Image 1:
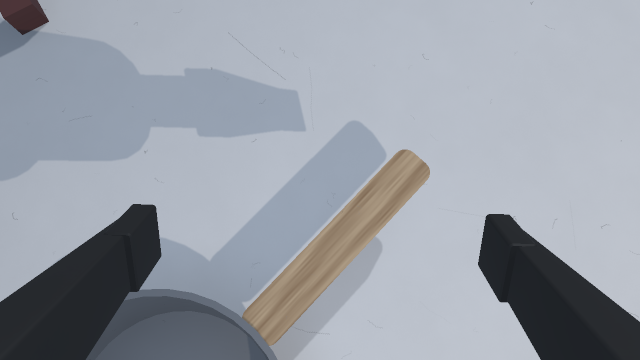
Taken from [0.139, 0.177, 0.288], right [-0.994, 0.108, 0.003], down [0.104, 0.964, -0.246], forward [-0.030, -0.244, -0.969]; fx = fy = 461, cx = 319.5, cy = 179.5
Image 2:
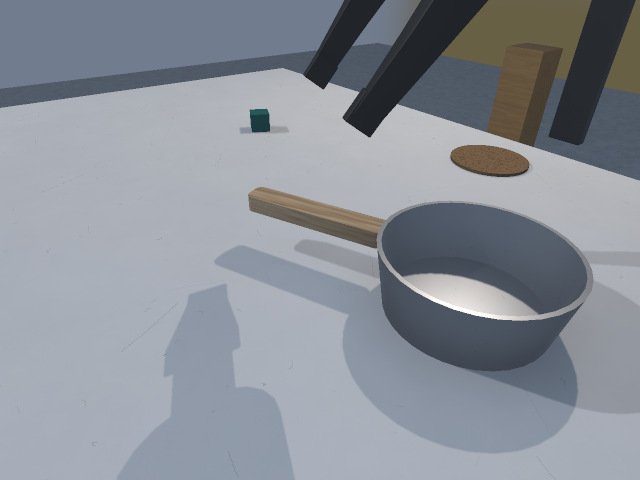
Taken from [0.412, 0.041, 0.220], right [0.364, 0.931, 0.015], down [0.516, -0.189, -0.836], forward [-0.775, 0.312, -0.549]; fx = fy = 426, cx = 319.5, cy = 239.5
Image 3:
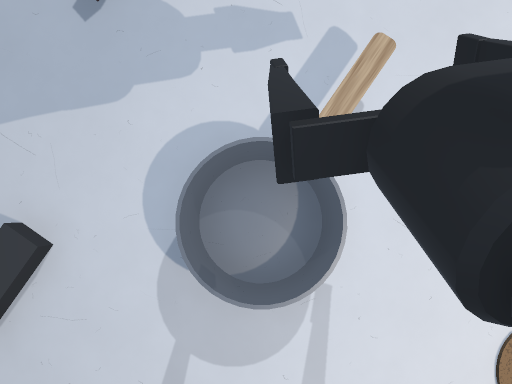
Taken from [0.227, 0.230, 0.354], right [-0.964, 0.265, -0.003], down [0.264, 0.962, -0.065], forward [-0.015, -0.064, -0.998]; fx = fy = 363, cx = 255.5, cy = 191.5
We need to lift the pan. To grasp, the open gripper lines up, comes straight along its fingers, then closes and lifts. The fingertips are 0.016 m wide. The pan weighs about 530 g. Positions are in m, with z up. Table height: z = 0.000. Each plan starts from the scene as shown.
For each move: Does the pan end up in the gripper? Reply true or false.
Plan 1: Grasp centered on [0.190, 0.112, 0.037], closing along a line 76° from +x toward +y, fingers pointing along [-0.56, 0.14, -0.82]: false
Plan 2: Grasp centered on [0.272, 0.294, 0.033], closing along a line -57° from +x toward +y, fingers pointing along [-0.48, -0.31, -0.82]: false
